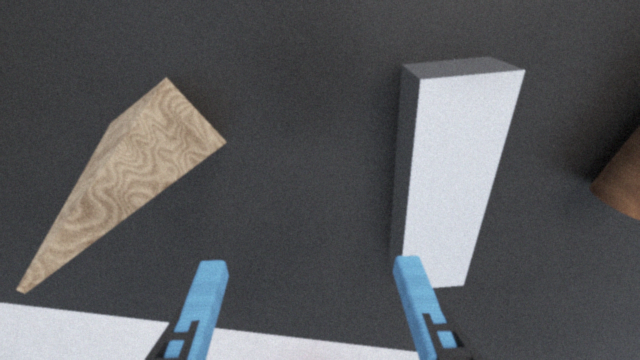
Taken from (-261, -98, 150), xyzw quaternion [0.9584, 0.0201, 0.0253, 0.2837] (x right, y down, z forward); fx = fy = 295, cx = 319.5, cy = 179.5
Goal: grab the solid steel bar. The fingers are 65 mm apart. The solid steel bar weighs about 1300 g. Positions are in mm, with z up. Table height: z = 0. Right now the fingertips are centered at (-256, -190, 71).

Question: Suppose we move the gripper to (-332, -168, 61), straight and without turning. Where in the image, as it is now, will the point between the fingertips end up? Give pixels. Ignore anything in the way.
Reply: (104, 202)

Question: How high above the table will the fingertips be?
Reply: 61 mm

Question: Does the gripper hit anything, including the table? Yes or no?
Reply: Yes

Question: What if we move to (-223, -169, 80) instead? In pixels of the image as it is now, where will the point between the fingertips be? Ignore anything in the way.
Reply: (414, 245)

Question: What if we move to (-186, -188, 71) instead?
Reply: (487, 264)

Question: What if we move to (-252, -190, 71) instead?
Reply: (322, 266)
